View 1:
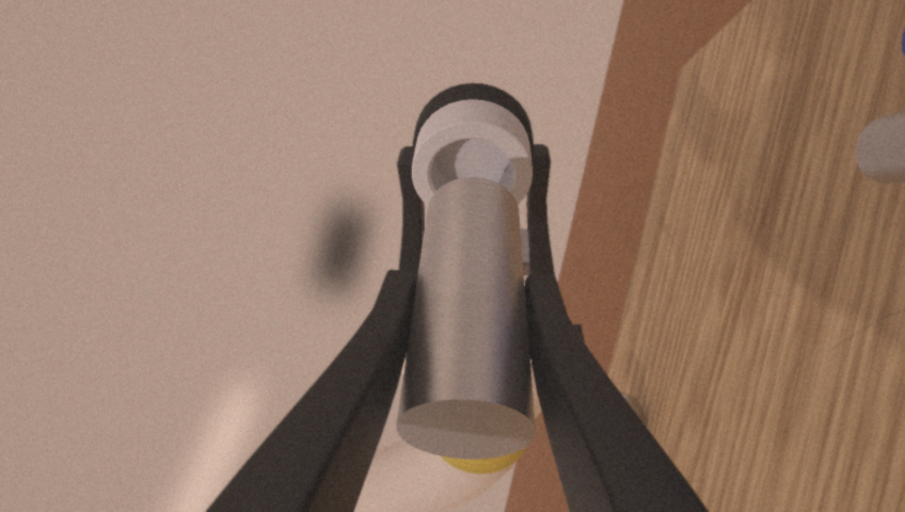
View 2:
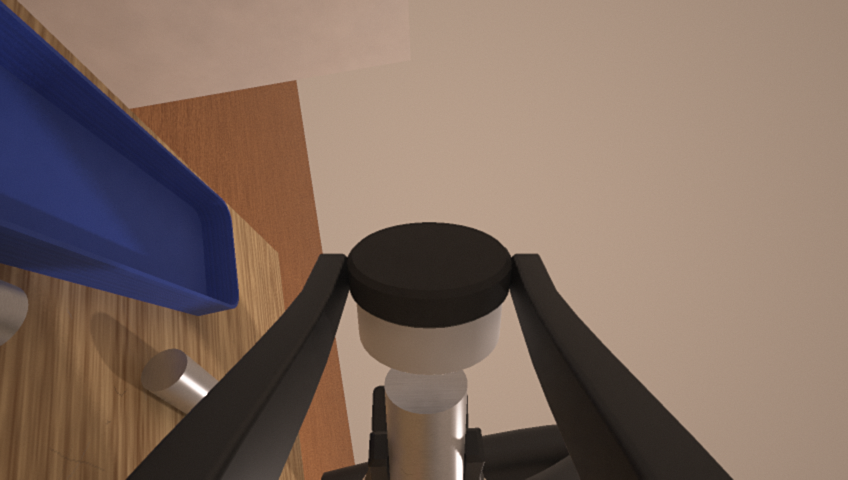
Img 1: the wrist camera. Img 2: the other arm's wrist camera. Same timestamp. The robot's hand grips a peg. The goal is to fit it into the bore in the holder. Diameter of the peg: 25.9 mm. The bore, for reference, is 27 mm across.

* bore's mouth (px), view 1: (471, 177)
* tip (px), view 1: (473, 215)
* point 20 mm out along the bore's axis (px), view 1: (470, 217)
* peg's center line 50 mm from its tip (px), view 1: (467, 371)
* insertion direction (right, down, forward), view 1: [0.05, -0.72, 0.69]
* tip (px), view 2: (426, 381)
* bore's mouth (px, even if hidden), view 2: (429, 327)
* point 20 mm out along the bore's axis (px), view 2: (429, 381)
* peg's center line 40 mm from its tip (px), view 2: (426, 468)
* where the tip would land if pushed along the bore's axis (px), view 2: (425, 320)
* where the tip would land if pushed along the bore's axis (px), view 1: (474, 168)

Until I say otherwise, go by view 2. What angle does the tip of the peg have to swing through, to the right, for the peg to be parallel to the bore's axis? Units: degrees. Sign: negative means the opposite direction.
0

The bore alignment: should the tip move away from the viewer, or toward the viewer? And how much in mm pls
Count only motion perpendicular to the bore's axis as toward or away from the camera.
toward, 3.3 mm

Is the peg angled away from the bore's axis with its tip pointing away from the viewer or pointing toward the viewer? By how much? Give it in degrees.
0°

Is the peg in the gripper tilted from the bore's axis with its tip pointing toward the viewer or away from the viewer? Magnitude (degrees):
0°

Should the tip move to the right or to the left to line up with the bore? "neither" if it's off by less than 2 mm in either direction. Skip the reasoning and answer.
neither

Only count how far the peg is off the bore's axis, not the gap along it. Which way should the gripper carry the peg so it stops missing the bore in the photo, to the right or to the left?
It should carry it to the right.
